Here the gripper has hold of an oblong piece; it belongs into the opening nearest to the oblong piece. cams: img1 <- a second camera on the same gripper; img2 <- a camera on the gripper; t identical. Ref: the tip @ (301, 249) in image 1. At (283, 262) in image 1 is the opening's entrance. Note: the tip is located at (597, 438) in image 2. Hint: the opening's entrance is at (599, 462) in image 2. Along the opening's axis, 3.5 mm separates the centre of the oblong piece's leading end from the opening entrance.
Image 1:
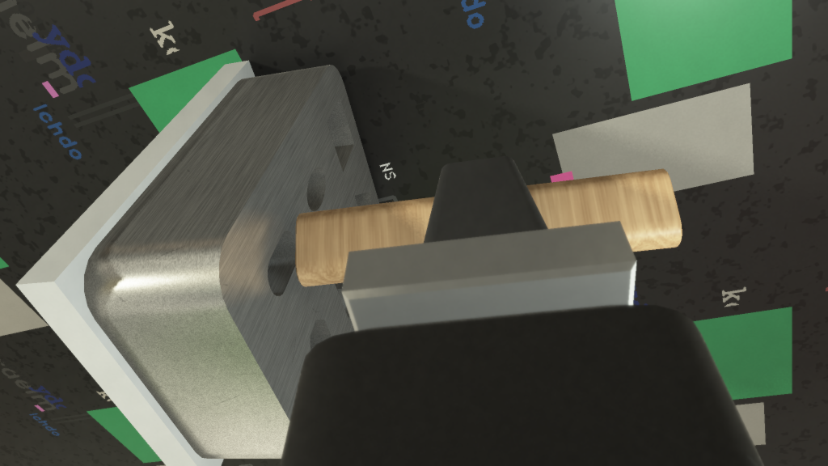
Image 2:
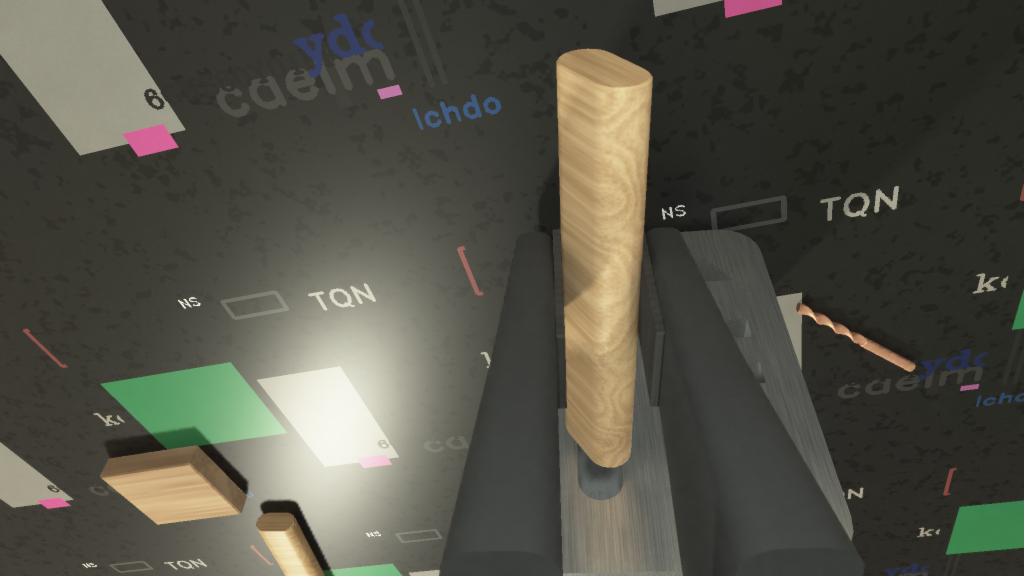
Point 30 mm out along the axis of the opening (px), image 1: (405, 252)
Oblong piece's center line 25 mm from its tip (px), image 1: (403, 238)
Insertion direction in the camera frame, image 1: [-0.97, 0.09, 0.22]
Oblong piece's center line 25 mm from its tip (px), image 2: (598, 357)
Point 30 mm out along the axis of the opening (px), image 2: (595, 377)
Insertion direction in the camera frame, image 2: [0.11, 0.72, 0.68]
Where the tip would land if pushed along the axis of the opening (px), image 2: (597, 447)
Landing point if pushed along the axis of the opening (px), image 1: (288, 250)

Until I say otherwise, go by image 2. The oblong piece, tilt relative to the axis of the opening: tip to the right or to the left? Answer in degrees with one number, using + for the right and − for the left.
-2

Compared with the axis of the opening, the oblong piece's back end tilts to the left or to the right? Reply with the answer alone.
Right

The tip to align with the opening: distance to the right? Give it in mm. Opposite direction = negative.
0.2

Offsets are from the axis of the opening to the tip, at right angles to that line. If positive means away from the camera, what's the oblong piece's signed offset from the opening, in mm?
+4.2 mm

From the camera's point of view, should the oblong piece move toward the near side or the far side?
Toward the near side.

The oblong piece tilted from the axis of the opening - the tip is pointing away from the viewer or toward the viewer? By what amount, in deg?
Toward, 6°

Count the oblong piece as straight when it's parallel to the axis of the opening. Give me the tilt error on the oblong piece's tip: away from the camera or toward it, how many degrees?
Toward the camera, 6°

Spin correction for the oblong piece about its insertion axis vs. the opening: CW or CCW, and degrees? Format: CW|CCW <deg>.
CW 31

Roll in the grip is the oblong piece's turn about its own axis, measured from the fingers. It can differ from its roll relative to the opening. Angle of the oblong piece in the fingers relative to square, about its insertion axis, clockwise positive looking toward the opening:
-31°

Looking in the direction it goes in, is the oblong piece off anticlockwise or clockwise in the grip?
anticlockwise

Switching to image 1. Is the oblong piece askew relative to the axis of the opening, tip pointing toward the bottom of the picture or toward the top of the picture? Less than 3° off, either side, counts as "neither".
neither

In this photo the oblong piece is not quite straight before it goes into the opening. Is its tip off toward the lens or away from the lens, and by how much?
Toward the lens, 6°
